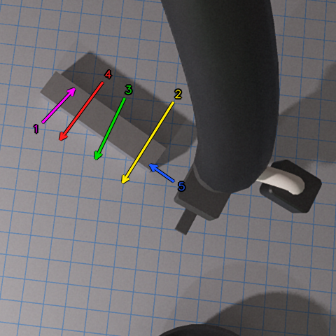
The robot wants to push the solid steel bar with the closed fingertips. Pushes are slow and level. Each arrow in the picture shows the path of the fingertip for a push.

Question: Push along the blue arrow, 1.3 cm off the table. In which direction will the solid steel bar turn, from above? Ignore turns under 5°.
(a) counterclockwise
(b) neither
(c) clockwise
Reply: b
